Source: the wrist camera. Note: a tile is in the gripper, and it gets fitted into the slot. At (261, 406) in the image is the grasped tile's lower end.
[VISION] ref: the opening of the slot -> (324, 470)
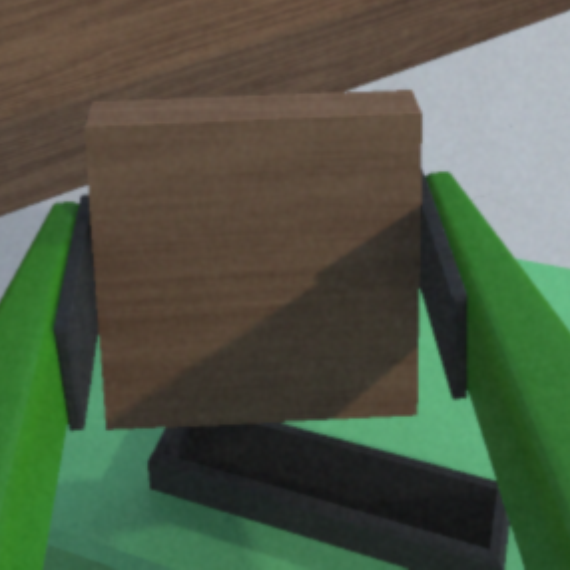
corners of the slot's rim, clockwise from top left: (186, 405), (497, 489), (489, 549), (162, 453)
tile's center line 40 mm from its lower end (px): (253, 124)
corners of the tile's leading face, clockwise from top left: (110, 395), (408, 382), (417, 417), (106, 431)
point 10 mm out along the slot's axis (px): (322, 407)
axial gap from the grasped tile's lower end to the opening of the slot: 6.2 mm
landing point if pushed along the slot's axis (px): (263, 444)
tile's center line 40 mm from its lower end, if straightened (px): (244, 133)
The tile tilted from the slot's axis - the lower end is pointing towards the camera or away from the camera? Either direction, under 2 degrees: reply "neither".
towards
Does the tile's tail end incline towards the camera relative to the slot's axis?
no
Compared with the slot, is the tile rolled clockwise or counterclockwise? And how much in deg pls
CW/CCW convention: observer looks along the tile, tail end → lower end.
counterclockwise, 22 degrees
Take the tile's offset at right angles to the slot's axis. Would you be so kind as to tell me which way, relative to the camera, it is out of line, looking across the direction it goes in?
Away from the camera
